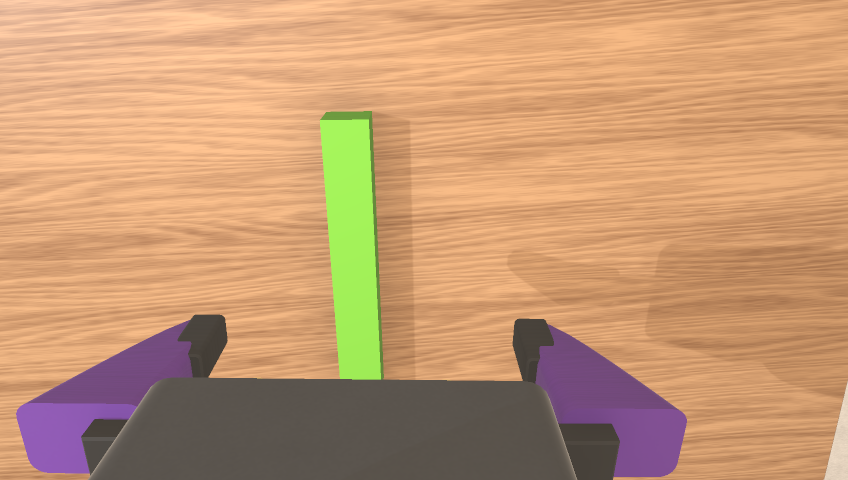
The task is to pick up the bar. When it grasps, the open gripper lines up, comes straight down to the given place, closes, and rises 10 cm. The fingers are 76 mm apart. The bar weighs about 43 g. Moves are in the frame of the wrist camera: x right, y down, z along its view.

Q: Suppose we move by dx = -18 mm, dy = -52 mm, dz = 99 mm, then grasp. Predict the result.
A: It's held firmly, and lifts cleanly.

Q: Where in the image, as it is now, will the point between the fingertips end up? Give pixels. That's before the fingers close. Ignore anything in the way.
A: [349, 176]
